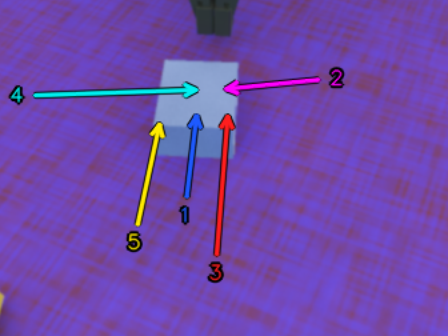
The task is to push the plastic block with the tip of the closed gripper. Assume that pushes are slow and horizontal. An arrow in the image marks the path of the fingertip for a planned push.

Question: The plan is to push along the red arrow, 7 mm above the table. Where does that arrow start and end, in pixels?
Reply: From (216, 254) to (227, 116)

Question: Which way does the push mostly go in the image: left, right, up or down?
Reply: up

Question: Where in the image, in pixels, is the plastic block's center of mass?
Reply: (198, 108)

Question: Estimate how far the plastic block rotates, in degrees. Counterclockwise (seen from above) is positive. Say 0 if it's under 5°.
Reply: 22
